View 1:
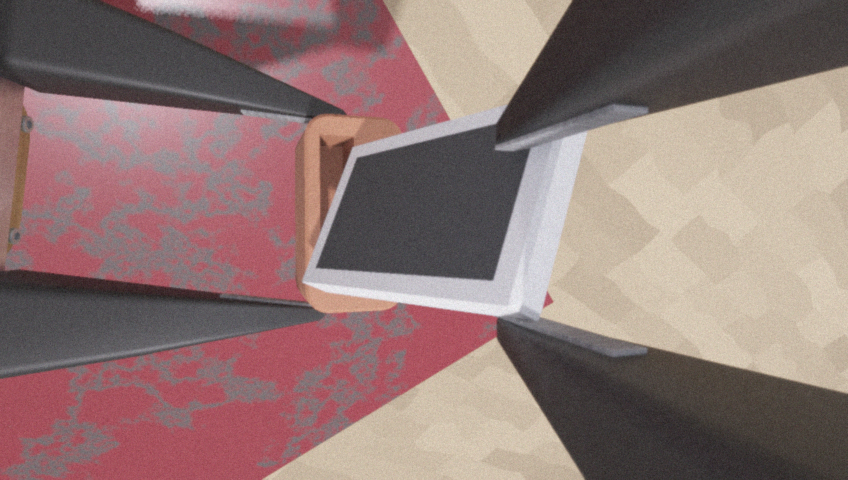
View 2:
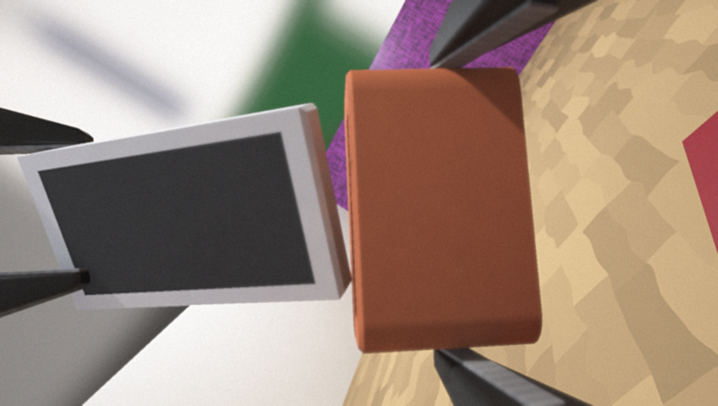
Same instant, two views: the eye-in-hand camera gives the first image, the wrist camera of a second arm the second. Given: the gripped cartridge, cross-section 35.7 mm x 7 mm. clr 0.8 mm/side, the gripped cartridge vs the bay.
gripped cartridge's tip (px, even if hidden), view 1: [338, 218]
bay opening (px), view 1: [337, 209]
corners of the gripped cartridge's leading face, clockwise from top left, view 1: [352, 153], [368, 162], [322, 286], [305, 279]
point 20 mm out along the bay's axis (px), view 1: [351, 205]
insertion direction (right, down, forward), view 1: [-0.31, -0.01, 0.95]
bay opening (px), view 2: [351, 214]
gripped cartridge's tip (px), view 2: [331, 202]
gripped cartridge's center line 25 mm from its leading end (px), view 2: [213, 215]
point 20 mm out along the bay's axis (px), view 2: [240, 219]
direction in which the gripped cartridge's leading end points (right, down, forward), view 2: [0.95, -0.10, -0.29]
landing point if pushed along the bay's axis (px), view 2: [351, 201]
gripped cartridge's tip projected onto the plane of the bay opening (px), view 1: [335, 218]
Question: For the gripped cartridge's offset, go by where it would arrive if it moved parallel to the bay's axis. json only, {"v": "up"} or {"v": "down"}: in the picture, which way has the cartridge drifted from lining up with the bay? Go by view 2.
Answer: {"v": "up"}
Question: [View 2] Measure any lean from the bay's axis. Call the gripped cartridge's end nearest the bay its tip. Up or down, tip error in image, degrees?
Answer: Up 3.3°
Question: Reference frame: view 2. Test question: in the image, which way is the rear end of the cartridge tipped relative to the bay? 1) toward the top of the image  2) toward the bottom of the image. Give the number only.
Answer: 2
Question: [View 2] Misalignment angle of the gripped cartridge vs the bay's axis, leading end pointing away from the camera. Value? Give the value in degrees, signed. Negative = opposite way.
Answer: -20.3
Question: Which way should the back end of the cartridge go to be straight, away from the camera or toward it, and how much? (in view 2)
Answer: Toward the camera, 20.3 degrees.
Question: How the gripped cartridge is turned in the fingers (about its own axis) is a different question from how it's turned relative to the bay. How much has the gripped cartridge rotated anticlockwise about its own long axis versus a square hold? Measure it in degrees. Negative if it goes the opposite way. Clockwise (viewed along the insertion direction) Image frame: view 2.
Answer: -23.7
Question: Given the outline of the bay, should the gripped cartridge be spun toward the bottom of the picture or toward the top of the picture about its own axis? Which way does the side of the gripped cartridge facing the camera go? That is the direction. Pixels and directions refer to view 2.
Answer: up
